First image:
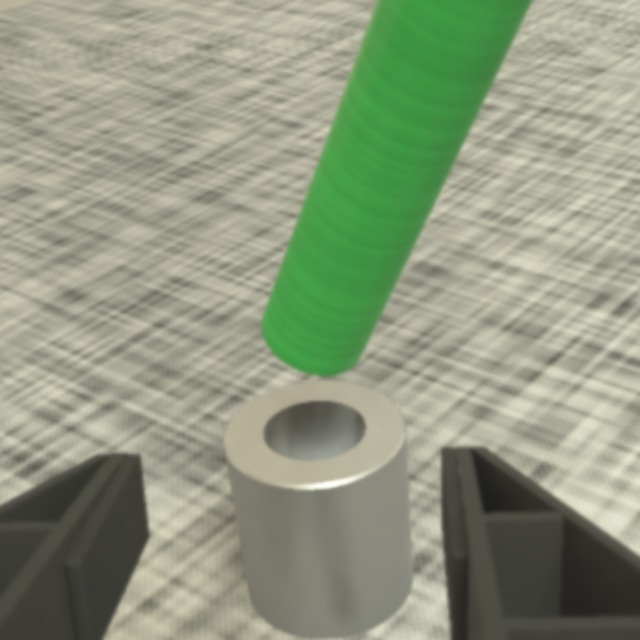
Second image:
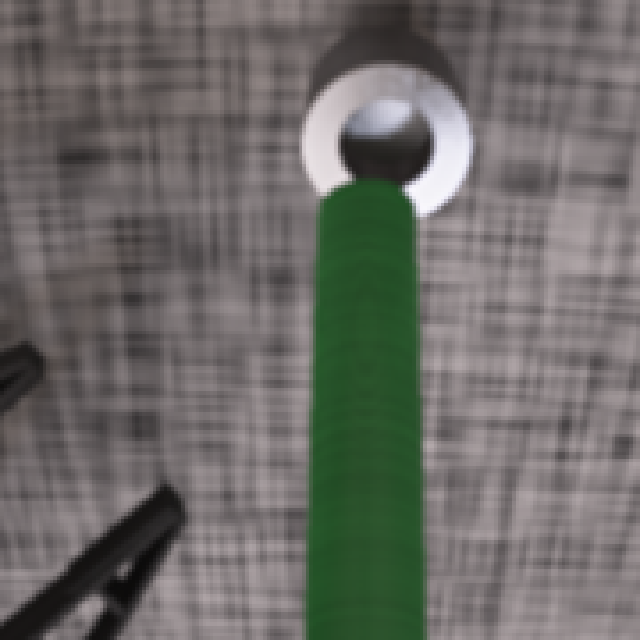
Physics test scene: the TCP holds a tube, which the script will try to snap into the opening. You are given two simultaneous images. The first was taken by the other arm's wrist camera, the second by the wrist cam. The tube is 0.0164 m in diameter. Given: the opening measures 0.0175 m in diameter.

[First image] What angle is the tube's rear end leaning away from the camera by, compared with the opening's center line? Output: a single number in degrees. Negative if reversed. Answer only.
-19

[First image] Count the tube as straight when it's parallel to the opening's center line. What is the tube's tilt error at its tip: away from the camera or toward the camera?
The tip is off by 19° away from the camera.

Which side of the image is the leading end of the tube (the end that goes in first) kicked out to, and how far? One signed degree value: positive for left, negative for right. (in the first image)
20°

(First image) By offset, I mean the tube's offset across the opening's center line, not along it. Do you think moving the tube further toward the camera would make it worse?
Yes

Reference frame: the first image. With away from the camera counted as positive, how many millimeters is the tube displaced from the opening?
-5.8 mm
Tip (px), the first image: [312, 334]
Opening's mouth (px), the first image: [314, 429]
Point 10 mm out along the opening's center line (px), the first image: [309, 380]
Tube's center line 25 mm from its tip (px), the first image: [362, 216]
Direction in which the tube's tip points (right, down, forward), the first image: [-0.34, 0.55, 0.76]
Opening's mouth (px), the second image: [386, 146]
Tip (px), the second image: [367, 212]
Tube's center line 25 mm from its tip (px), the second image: [366, 333]
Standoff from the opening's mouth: 22.0 mm
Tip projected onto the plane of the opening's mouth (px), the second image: [366, 171]
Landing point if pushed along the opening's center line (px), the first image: [324, 449]
